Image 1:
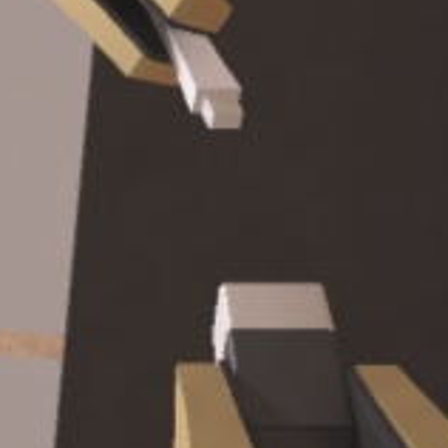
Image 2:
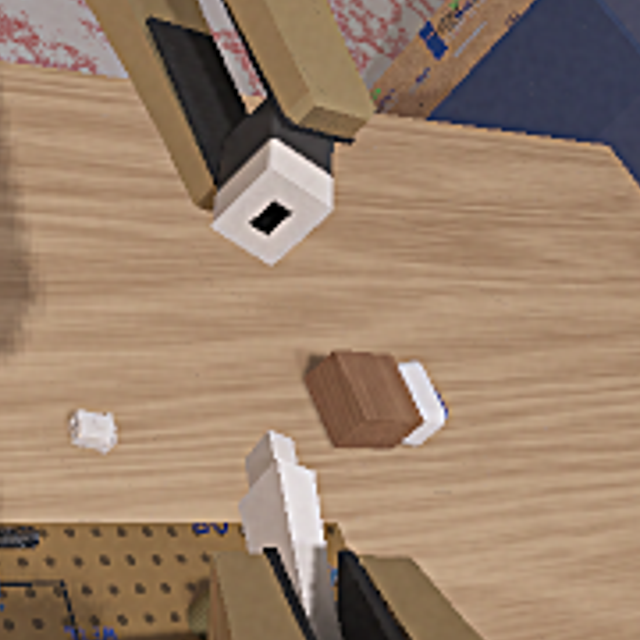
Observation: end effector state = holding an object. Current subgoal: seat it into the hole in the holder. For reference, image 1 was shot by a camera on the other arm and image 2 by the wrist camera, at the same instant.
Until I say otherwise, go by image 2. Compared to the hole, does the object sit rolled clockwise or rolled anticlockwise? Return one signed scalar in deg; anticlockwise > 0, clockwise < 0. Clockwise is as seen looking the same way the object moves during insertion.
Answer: 6
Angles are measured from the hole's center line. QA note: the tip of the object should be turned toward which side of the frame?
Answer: Right
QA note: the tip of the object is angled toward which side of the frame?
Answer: Left
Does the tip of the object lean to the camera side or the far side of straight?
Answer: It leans to the far side, by 4°.
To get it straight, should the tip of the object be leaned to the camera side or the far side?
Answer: Lean it 4° to the camera side.
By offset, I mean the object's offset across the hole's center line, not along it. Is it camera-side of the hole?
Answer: No.
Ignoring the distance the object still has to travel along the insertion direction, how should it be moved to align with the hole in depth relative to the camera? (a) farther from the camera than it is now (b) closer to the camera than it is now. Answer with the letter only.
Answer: b
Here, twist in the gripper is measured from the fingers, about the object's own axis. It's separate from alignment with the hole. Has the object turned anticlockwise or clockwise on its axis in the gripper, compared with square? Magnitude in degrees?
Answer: 26° clockwise
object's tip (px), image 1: [226, 120]
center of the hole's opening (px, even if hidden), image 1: [266, 312]
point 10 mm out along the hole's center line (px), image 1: [257, 262]
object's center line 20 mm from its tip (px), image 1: [198, 66]
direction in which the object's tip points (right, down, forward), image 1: [0.15, 0.58, -0.80]
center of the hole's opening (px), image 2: [270, 218]
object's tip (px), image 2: [267, 448]
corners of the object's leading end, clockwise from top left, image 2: [268, 428], [291, 438], [266, 467], [244, 458]
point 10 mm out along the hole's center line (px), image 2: [267, 258]
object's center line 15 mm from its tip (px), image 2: [284, 536]
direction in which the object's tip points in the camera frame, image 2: [0.04, -0.59, 0.81]
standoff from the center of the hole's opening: 0.0476 m
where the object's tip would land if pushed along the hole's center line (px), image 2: [284, 223]
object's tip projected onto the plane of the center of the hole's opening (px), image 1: [261, 321]
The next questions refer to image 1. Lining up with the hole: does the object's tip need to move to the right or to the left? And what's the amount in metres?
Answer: 0.0010 m right
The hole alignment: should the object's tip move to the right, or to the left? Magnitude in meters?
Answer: 0.0010 m right
